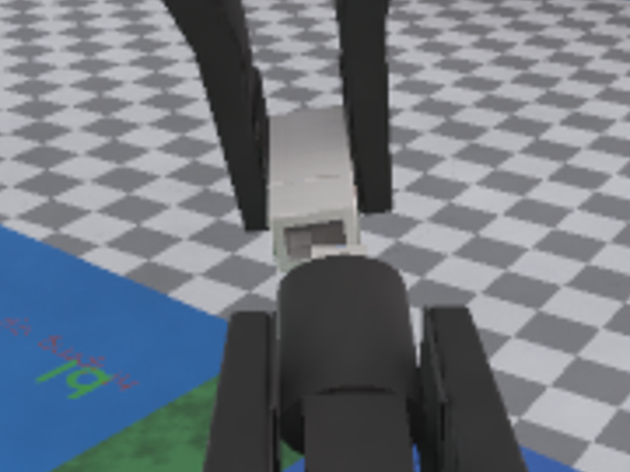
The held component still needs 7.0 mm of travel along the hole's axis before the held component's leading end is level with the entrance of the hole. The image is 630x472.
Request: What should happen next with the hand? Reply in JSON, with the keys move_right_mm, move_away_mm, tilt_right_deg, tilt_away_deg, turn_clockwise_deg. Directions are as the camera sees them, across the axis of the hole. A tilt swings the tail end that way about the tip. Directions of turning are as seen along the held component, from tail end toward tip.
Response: {"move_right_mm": -2.9, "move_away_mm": 0.9, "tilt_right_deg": 0, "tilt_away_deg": 0, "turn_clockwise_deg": -7}
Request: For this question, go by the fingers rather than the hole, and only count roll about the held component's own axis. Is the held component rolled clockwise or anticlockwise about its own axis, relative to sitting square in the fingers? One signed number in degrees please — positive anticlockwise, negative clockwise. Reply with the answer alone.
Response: 0
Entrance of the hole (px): (315, 240)
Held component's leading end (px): (338, 259)
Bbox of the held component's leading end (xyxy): [310, 243, 366, 274]
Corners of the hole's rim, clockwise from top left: (282, 228), (343, 218), (348, 252), (289, 261)
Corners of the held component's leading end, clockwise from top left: (310, 245), (366, 243), (366, 272), (311, 274)
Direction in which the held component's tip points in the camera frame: [0.01, -0.61, 0.79]
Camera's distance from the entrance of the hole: 17.1 cm
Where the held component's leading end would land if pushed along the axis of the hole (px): (336, 233)
